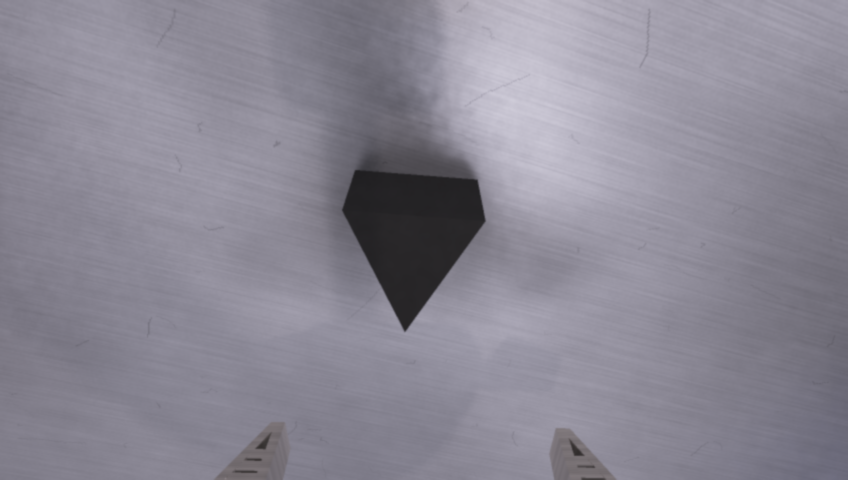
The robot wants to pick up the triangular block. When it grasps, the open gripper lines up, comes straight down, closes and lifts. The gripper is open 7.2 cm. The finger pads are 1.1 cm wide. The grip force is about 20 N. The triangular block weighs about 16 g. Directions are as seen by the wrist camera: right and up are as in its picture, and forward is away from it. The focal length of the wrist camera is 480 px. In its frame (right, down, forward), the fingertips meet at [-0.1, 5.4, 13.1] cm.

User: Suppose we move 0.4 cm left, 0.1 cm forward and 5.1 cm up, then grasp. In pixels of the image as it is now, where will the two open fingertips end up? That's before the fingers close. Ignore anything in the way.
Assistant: [275, 249] and [537, 254]

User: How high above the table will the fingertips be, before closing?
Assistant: 2.0 cm

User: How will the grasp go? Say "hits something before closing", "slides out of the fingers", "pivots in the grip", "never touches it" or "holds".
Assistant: slides out of the fingers

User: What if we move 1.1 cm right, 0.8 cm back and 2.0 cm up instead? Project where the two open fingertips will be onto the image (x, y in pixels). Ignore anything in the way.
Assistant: [323, 371] and [606, 377]

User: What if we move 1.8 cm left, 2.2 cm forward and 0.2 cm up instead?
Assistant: [250, 401] and [476, 406]
